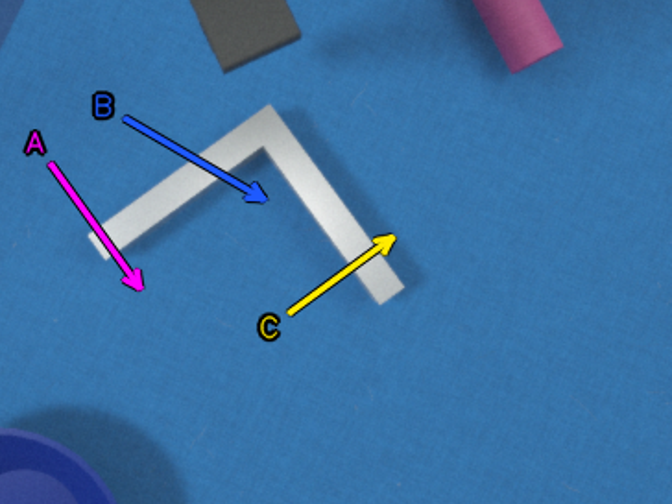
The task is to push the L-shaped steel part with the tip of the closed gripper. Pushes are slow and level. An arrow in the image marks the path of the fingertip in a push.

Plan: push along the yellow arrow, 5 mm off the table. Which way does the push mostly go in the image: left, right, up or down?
right

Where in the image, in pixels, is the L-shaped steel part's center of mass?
(256, 198)

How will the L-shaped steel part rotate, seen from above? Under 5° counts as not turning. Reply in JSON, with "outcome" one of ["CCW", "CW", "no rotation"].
{"outcome": "CCW"}
